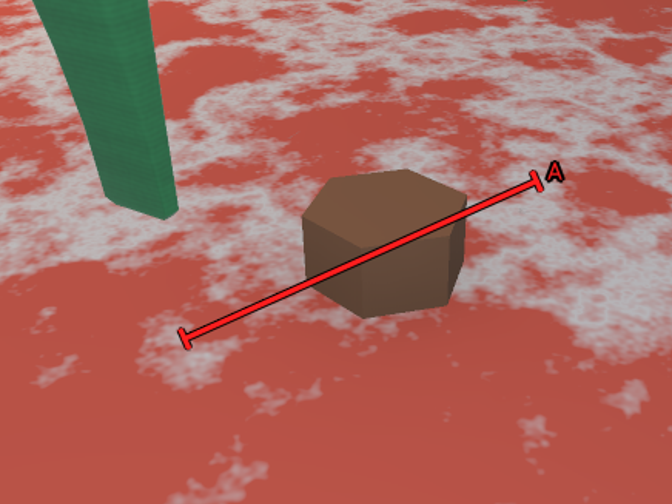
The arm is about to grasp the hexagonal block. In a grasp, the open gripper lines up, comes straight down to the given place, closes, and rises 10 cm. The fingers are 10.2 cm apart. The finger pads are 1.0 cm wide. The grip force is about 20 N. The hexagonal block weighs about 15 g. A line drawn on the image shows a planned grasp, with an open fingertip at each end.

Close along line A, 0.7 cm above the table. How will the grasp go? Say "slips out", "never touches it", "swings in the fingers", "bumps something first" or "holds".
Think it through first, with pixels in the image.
Open fingertips: (184, 338) and (536, 181)
Way in: clear.
The fingers overlap it by 1.1 cm from their tips.
Width at the pads: 3.2 cm
Once gripped, the pads press on it head-on.
Weight: about 15 g
Center of mass: (386, 239), 0.0 cm horizontally from the middle of where it's gripped
The pads can hold that.
Answer: holds
